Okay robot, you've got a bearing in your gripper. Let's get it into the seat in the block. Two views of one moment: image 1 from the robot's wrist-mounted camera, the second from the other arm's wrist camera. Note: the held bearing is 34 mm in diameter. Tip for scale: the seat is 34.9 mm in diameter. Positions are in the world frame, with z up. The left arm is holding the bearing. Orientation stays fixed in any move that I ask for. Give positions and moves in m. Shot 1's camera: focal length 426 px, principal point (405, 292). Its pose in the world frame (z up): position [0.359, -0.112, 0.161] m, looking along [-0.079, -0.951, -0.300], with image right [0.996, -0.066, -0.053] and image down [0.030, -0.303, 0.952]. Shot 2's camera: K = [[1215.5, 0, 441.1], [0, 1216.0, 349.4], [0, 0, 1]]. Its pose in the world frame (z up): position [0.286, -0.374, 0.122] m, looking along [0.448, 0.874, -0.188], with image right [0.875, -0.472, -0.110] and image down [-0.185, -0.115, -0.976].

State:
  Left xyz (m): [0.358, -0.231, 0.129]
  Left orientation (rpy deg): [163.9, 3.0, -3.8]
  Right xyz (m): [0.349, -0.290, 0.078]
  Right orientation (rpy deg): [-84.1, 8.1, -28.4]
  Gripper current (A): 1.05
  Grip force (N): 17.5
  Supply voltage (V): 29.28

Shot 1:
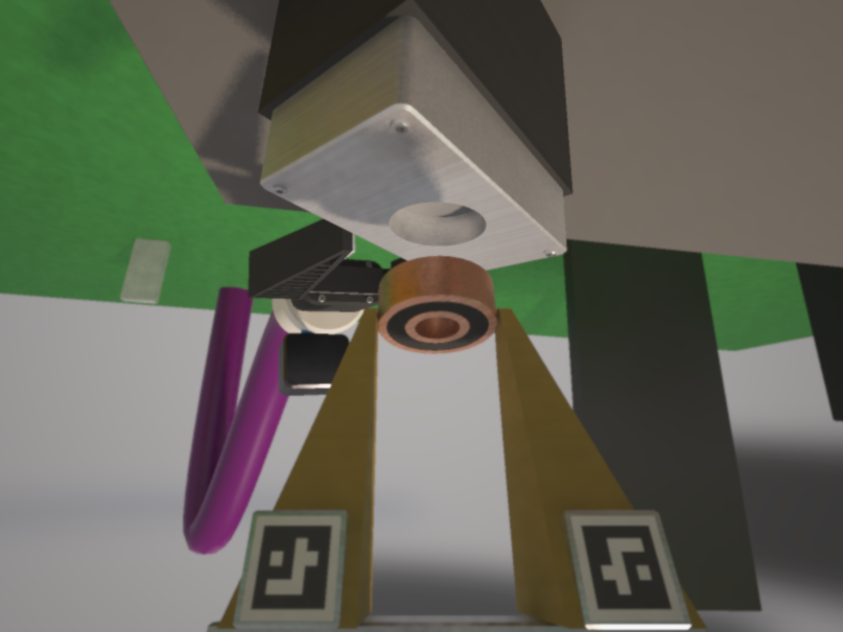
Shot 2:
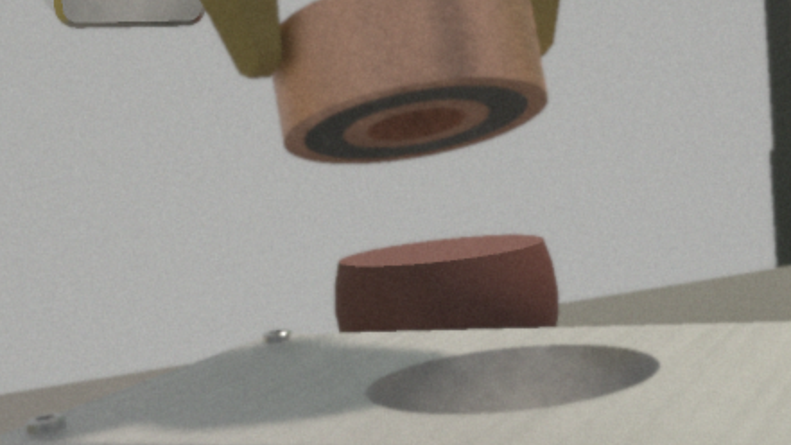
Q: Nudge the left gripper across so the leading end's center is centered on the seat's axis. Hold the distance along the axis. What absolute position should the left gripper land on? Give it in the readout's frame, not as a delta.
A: [0.358, -0.249, 0.129]
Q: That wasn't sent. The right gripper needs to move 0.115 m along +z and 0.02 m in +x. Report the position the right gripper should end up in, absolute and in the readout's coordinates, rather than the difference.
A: [0.369, -0.290, 0.193]
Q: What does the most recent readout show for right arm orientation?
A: [-84.1, 8.1, -28.4]
